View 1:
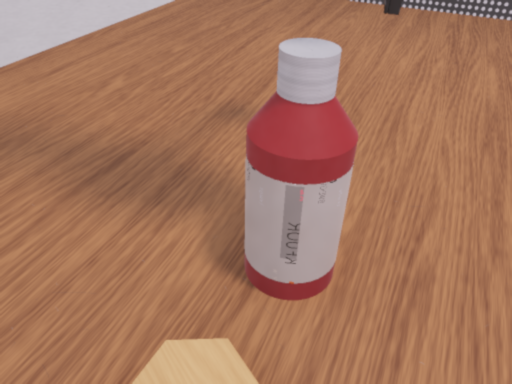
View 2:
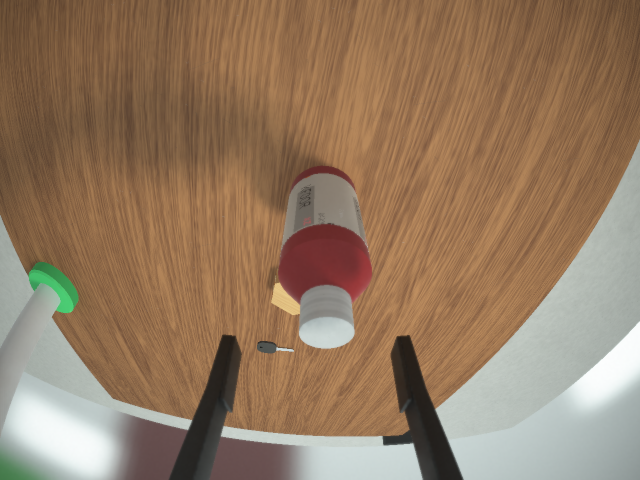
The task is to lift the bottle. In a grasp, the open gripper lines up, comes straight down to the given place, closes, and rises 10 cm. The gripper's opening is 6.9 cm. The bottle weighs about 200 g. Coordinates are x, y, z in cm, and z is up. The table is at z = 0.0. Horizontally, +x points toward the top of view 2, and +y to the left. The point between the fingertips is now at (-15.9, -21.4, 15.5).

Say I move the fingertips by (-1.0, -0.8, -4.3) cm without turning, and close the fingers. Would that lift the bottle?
Yes.

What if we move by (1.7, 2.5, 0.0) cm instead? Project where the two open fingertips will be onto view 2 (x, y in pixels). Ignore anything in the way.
(176, 319) and (338, 325)

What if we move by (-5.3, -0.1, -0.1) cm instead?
(259, 391) and (378, 391)

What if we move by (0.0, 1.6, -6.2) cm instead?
(232, 255) and (348, 256)

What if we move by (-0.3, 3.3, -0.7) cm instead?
(179, 331) and (320, 338)
